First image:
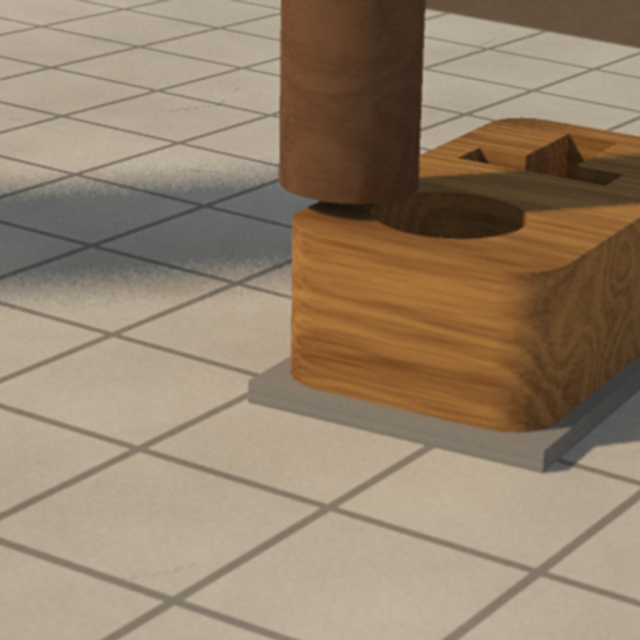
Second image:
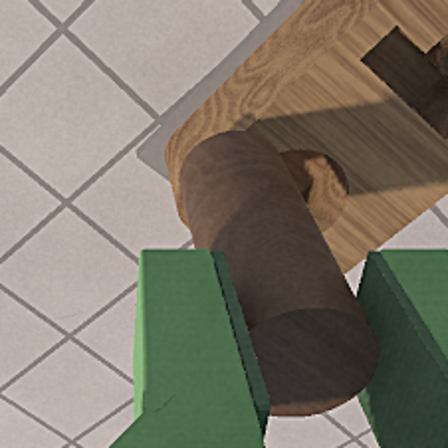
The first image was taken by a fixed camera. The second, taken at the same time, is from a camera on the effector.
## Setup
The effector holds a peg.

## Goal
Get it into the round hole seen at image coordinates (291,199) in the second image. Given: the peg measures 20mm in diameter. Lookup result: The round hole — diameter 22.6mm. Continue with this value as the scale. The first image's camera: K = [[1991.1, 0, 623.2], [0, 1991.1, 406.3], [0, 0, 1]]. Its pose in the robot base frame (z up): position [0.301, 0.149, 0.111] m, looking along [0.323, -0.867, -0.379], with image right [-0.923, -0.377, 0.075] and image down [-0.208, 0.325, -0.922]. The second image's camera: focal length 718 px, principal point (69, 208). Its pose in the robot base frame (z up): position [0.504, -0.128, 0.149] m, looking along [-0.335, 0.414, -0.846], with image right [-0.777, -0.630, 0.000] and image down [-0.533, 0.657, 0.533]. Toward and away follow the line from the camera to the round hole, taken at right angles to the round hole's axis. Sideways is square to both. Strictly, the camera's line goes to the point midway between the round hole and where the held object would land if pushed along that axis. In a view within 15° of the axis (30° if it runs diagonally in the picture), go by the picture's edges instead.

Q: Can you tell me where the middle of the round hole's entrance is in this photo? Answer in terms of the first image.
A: (450, 214)
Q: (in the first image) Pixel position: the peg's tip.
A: (349, 183)
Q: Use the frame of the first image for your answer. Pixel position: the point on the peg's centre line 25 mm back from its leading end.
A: (353, 9)
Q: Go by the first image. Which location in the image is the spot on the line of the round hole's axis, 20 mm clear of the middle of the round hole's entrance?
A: (456, 77)
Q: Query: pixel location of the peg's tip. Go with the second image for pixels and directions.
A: (230, 177)
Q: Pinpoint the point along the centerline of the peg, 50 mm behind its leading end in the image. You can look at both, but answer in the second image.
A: (302, 363)
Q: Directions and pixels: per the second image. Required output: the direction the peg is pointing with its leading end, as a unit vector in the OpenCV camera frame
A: [0.00, -0.53, 0.85]
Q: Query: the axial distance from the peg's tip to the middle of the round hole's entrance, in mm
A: 2.8 mm
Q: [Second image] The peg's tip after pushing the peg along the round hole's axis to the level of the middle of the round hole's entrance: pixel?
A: (228, 170)
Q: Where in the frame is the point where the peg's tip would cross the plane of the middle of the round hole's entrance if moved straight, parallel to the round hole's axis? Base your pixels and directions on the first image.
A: (348, 202)
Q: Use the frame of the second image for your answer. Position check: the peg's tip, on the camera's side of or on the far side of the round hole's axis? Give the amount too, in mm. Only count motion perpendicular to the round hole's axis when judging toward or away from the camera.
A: Camera's side, 12.2 mm
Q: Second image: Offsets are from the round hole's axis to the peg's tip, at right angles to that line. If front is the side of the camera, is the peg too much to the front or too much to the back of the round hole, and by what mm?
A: Too much to the front, 12.2 mm.
